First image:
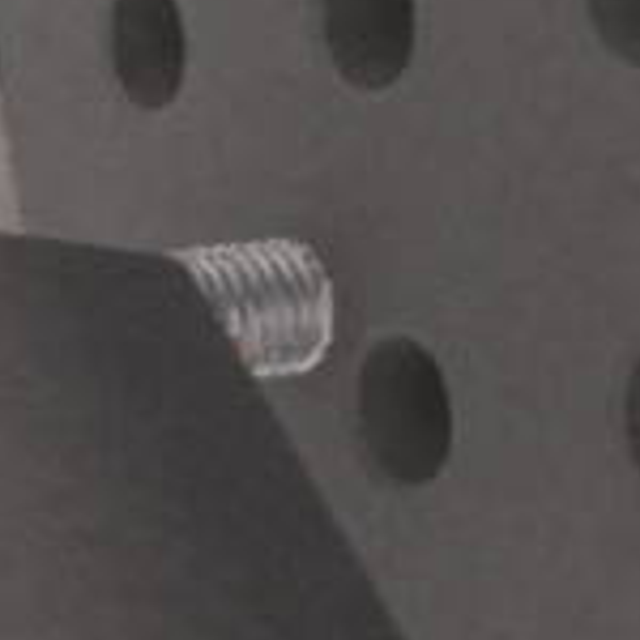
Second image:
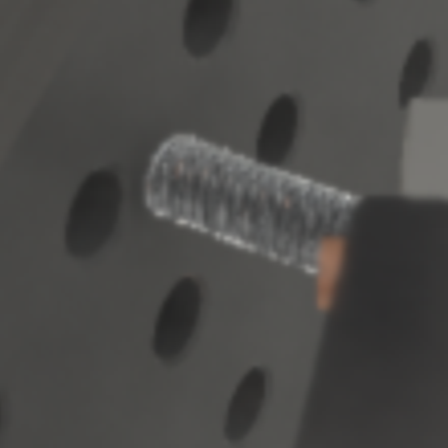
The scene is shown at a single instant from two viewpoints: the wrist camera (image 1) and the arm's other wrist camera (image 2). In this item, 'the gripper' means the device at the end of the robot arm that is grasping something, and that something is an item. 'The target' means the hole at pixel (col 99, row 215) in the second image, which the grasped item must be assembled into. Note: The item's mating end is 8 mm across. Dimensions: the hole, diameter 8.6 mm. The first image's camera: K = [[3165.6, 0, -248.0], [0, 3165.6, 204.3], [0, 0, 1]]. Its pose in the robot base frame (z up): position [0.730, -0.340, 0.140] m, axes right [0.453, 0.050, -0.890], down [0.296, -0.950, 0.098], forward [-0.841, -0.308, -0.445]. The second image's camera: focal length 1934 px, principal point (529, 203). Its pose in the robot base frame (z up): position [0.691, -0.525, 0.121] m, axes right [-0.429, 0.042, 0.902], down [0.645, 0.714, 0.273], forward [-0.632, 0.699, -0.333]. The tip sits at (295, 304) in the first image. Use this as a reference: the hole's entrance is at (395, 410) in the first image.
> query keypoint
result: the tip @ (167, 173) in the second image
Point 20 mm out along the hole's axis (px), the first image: (99, 457)
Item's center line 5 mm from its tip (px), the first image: (227, 313)
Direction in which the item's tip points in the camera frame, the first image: [0.87, -0.08, 0.48]
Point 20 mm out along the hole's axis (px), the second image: (291, 279)
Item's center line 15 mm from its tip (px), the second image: (302, 223)
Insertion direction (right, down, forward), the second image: [-0.90, -0.27, 0.33]
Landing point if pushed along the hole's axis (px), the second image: (164, 172)
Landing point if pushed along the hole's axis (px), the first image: (299, 304)
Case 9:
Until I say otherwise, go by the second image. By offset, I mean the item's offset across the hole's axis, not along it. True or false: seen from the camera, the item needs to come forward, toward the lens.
True
